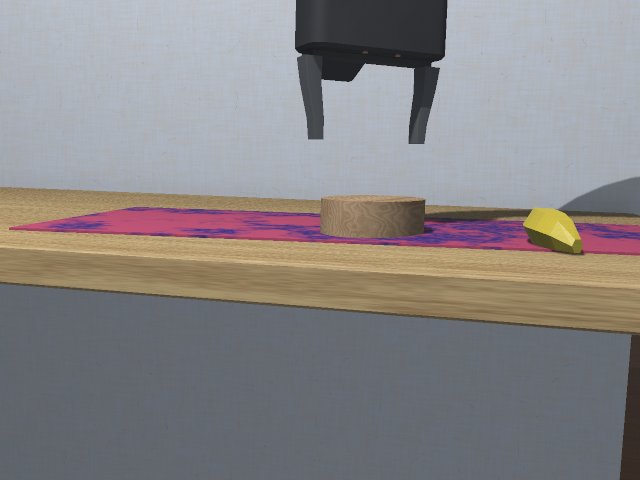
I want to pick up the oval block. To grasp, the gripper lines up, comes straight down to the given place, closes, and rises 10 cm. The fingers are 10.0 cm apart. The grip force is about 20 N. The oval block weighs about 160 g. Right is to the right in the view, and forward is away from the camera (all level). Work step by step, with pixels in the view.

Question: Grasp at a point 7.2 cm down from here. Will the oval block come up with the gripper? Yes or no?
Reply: Open fingertips: [317, 217] and [409, 216]
Their height above the table: 0.9 cm
Way in: clear.
The fingers overlap it by 2.0 cm from their tips.
They meet a corner or a slope.
That's too steep for friction to hold.
Answer: No
